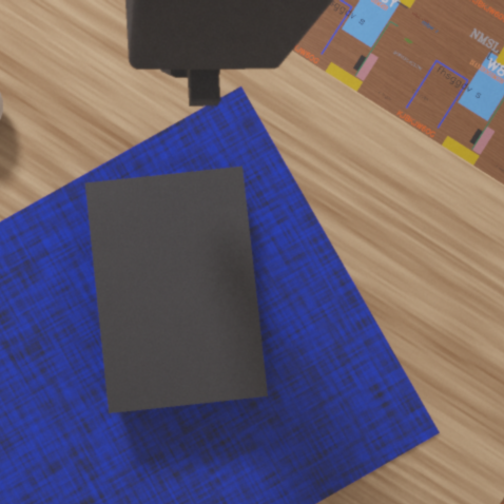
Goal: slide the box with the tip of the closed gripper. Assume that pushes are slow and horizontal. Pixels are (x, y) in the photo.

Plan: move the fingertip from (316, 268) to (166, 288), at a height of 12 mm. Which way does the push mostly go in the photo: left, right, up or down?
left

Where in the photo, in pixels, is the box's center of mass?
(176, 287)

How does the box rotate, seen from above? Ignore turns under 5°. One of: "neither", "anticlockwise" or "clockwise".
neither
